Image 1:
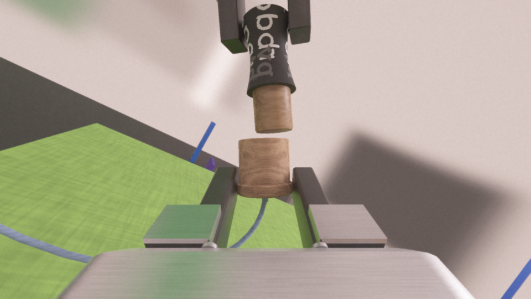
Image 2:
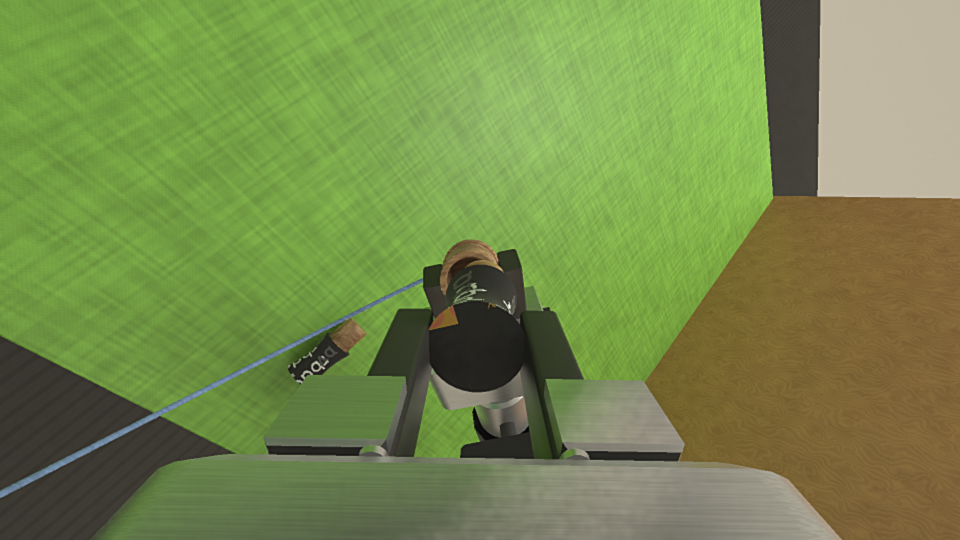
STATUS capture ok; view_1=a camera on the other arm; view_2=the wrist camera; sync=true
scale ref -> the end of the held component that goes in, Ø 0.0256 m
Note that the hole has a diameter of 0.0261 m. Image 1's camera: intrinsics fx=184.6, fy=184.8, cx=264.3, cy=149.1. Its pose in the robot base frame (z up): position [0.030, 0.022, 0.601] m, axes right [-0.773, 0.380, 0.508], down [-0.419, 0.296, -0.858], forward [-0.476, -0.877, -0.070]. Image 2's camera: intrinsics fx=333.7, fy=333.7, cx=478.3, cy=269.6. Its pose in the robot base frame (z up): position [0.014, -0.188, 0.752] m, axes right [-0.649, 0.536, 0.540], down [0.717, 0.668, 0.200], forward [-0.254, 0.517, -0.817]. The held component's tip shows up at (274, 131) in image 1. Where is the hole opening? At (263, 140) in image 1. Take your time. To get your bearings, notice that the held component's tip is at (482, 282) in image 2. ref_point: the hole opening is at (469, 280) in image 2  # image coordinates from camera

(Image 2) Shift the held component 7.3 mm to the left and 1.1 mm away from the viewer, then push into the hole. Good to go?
No. Swing the held component's back end 2° to the right, pivoting on its tip. Then make that move, and slide it straight in.

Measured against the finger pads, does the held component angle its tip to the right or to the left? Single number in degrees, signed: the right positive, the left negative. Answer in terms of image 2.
2
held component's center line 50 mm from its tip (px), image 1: (268, 58)
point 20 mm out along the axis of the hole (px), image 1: (262, 110)
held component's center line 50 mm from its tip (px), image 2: (478, 319)
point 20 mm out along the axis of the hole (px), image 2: (468, 291)
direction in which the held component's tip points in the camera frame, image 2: [0.04, -0.26, 0.96]
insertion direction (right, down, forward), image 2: [0.00, -0.24, 0.97]
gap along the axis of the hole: 5.8 mm
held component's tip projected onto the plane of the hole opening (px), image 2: (482, 279)
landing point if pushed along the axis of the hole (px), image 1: (274, 139)
